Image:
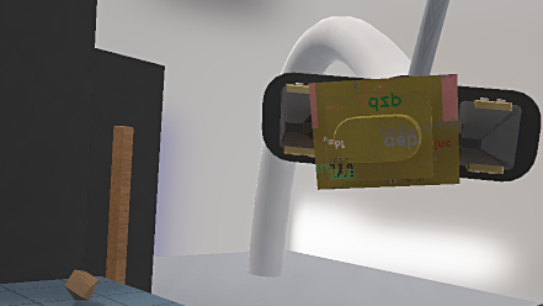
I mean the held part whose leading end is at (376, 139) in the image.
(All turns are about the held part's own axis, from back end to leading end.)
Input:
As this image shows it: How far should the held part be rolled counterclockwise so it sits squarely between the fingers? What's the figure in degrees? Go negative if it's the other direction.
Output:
-8
